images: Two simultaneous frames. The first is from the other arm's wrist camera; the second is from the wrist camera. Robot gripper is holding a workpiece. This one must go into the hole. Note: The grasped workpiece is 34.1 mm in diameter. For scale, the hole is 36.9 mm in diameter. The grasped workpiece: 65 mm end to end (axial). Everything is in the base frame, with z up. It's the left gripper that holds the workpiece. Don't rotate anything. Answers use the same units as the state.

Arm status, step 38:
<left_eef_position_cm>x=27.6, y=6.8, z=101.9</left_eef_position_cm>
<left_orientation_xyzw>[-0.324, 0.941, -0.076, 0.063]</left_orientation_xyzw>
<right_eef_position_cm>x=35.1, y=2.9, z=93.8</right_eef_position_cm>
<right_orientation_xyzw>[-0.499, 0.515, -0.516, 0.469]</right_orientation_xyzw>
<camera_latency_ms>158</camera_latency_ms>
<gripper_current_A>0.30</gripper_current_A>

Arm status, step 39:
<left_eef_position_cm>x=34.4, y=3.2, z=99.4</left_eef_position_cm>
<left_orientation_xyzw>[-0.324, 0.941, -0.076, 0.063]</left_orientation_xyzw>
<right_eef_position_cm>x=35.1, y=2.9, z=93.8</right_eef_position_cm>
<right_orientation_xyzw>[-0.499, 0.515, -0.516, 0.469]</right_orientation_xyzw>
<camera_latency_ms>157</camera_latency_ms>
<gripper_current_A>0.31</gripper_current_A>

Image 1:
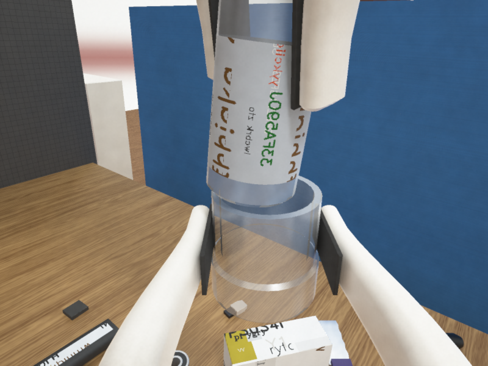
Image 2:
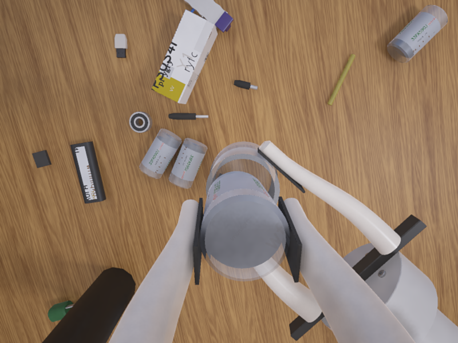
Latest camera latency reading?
157 ms
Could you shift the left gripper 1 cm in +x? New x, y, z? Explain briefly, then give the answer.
Now at x=34.4, y=3.2, z=99.4
Move by x=1.0, y=0.0, z=0.0
x: 34.4 + 1.0 = 35.4
y: 3.2 + 0.0 = 3.2
z: 99.4 + 0.0 = 99.4
Answer: x=35.4, y=3.2, z=99.4
